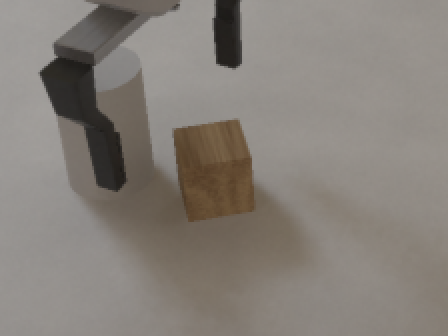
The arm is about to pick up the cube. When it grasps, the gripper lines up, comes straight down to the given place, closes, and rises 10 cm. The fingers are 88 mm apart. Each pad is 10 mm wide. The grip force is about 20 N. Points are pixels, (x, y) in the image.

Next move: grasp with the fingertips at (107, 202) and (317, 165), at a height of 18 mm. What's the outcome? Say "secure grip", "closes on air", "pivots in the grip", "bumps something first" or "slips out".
secure grip
